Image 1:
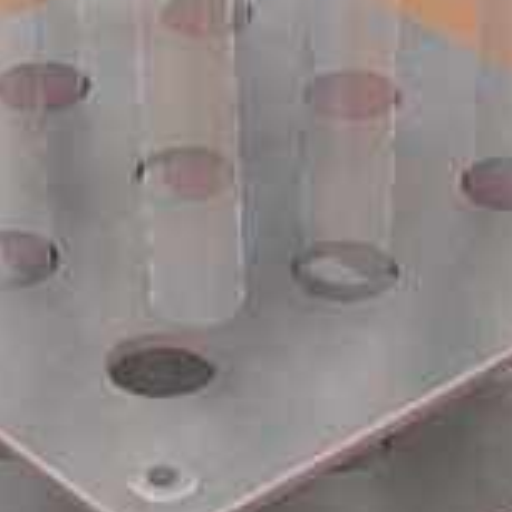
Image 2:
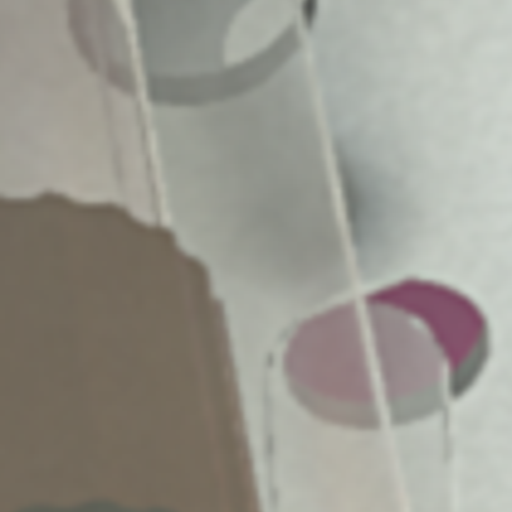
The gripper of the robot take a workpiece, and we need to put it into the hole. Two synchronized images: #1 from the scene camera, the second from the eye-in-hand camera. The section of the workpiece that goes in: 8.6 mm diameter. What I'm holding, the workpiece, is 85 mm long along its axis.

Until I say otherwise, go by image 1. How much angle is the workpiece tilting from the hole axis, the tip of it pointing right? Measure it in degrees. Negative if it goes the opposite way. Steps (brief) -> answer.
Tip at (197, 306)
20 mm back along its center line: (188, 111)
If it were straight, that would be at (196, 122)
The difference has a component of 8.1 px left
At about 11.2 px/mm, that's 8.1 / 11.2 = 0.7 mm
Its rear end leans asin(0.7 / 20) = 2° that way, so its tip points right
Answer: 2

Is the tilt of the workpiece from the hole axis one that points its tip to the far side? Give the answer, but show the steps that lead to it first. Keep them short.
If it were straight, the workpiece would be seen about 55° from end-on
It's seen about 61° from end-on
Its rear end leans 61 - 55 = 6° to the far side, so its tip points to the near side
Answer: no

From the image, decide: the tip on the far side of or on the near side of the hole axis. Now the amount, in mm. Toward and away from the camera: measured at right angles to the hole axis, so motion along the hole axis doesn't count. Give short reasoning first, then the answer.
Image 1: tip at (197, 306), hole at (161, 364)
Image 2: tip at (354, 361), hole at (387, 356)
Let g be the gap along the axis, d the offset away from image 1's camera, and s the offset to the right in image 1
s ≈ 3.4 mm
In image 1 it looks 5.4 mm out along the axis: 0.81 g + 0.59 d = 5.4
In image 2 it looks -1.5 mm across the axis (right is positive): -0.87 d + 0.49 s = -1.5
Solving: g = 4.0 mm, d = 3.6 mm
Answer: 3.6 mm to the far side
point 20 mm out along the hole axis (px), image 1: (159, 182)
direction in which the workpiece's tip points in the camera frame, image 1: [0.05, 0.86, 0.50]
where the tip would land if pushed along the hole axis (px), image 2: (341, 295)
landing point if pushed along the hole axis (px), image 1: (198, 341)

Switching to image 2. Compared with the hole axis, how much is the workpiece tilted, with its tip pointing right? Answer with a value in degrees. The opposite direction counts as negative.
6

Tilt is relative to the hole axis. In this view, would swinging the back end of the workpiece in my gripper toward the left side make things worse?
Yes

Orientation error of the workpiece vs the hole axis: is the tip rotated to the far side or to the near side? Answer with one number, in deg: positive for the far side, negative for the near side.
1
